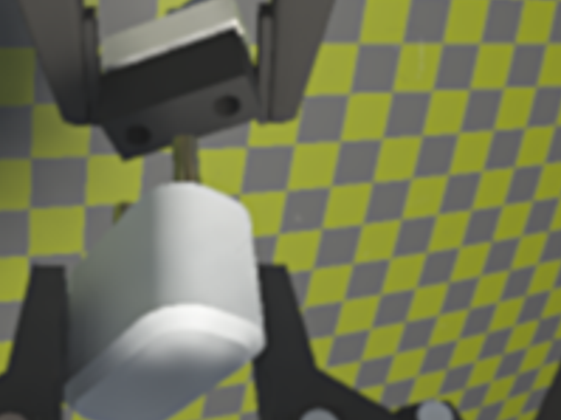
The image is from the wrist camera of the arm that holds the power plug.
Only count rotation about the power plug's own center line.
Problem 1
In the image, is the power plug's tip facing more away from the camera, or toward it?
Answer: away
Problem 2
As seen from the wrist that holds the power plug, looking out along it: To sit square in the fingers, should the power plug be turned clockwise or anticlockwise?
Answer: anticlockwise
